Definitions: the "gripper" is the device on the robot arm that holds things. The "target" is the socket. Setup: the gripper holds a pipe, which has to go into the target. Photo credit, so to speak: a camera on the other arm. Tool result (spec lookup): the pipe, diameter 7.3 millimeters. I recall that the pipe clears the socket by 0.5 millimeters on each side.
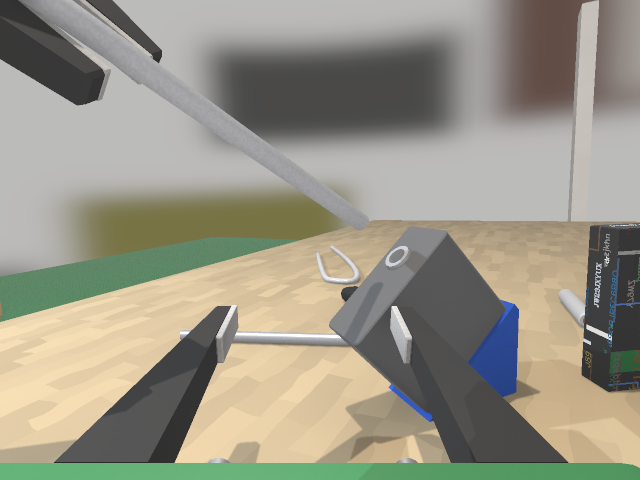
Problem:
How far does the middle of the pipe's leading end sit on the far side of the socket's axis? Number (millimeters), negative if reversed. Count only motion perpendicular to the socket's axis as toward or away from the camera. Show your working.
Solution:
Leading end at [362, 222], socket at [396, 255]
Gap along the axis ≈ 22.7 mm
Pushed straight in, it lands at [392, 257]
Its miss has a component of 1.3 px farther from the camera
Scale that way ≈ 1.15 px/mm
Offset = 1.3 / 1.15 = 1.1 mm
Answer: +1.1
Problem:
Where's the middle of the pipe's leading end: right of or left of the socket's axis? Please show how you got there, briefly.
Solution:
Leading end at [362, 222], socket at [396, 255]
Gap along the axis ≈ 22.7 mm
Pushed straight in, it lands at [392, 257]
Its miss has a component of 3.9 px left
Scale that way ≈ 2.25 px/mm
Offset = 3.9 / 2.25 = 1.7 mm
Answer: Left
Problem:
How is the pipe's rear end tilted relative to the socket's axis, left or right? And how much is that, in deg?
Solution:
10 deg left
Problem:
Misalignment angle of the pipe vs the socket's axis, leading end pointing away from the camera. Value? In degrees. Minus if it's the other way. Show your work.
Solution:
If it were straight, the pipe would be seen about 66° from end-on
It's seen about 50° from end-on
Its rear end leans 66 - 50 = 16° closer to the camera, so its leading end points farther from the camera
Answer: +16
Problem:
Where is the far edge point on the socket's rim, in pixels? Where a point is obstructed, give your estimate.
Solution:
[393, 252]
